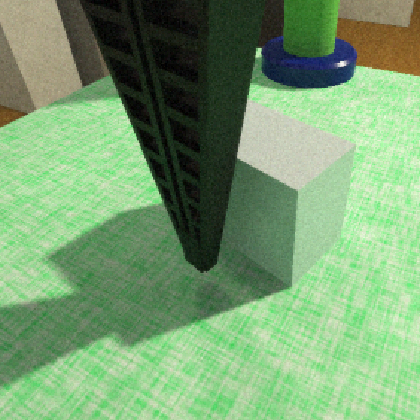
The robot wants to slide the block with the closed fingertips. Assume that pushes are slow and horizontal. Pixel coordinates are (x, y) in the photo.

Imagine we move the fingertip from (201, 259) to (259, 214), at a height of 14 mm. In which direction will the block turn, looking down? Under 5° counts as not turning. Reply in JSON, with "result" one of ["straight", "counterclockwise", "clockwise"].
{"result": "straight"}
